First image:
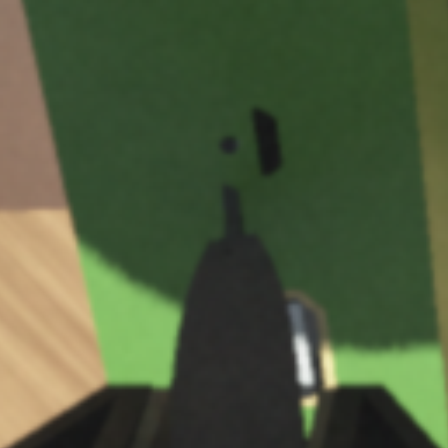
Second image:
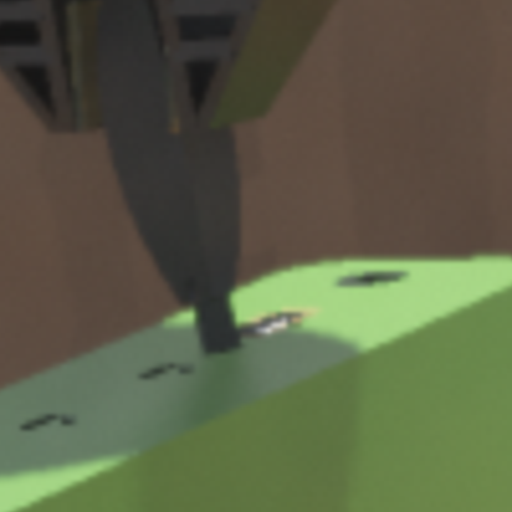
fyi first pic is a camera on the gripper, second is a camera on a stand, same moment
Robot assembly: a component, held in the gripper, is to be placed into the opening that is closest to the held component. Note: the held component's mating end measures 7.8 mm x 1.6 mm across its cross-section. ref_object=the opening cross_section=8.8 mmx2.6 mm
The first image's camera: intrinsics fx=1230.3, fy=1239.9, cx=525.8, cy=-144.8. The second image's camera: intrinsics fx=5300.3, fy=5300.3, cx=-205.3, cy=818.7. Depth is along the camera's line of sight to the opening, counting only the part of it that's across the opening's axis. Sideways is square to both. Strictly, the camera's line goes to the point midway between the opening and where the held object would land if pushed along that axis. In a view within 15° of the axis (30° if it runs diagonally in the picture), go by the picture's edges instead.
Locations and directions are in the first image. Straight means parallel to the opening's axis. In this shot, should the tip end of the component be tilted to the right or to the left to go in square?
It should be tilted to the right.
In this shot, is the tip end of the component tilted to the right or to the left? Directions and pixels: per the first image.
It's tilted to the left.
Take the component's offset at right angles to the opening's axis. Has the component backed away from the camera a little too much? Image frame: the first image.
Yes
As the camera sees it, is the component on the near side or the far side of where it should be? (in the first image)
the far side
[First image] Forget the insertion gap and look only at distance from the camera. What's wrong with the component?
Too far from the camera.
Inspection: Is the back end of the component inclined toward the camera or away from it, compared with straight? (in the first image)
The back end is inclined 2° away from the camera.
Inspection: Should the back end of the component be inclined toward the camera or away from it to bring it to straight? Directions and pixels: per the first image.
The back end should be inclined 2° toward the camera.
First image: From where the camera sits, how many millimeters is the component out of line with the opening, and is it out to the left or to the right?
1 mm, to the left
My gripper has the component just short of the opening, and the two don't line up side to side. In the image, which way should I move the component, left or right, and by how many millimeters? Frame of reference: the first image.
Right, 1 mm
